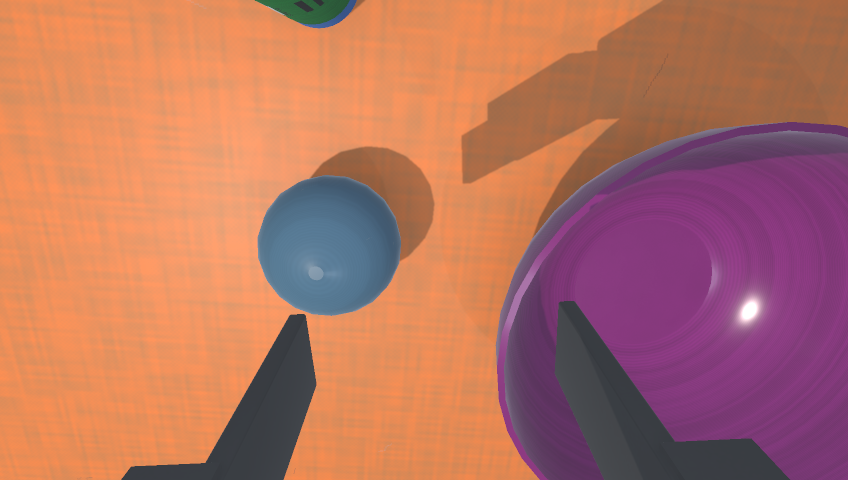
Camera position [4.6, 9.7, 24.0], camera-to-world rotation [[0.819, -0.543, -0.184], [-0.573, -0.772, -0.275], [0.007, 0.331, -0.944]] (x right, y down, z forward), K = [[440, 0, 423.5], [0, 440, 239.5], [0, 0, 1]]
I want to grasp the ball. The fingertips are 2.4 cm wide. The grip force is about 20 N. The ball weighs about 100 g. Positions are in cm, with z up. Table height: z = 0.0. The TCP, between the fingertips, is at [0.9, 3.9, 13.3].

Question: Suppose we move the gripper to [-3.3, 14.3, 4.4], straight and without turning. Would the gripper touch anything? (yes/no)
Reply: no

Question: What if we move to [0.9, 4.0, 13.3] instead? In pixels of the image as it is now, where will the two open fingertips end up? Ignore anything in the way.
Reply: [309, 347] and [554, 335]

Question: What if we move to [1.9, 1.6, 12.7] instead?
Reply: [387, 377] and [614, 367]

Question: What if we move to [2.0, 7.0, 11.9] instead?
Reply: [281, 229] and [521, 217]

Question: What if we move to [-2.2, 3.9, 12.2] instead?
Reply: [244, 379] and [460, 369]

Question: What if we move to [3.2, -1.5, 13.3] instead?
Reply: [479, 437] and [705, 427]

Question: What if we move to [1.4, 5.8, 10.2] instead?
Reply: [307, 250] and [514, 239]

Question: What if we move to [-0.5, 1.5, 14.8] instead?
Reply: [314, 469] and [568, 458]

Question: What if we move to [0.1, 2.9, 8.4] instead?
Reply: [340, 307] and [513, 299]
